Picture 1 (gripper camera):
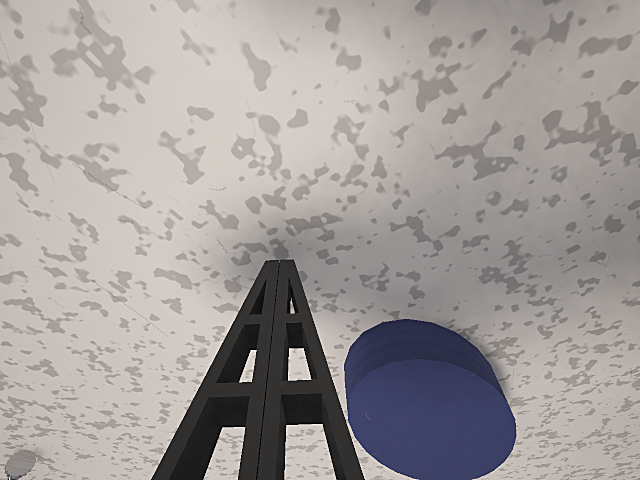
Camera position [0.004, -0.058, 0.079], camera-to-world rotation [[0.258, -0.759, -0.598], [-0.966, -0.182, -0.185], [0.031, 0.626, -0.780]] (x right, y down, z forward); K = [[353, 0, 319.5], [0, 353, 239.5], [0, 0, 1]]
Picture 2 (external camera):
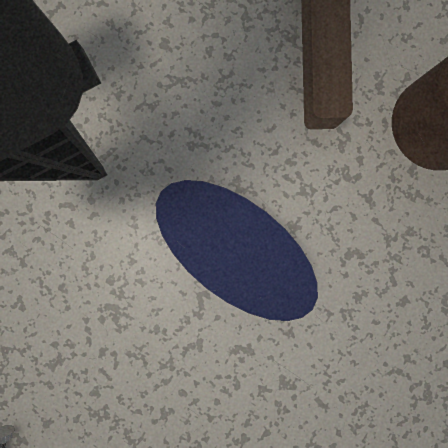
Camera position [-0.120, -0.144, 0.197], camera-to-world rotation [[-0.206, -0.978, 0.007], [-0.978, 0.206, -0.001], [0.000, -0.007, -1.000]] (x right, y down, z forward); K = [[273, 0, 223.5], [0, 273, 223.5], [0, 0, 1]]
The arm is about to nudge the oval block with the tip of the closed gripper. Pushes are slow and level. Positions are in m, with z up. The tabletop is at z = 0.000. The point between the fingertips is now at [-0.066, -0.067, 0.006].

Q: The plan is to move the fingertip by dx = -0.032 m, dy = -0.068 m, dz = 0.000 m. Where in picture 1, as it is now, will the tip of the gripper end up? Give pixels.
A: [443, 359]

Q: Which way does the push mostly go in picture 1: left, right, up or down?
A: right

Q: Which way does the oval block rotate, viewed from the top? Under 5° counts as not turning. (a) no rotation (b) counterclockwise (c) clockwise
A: c
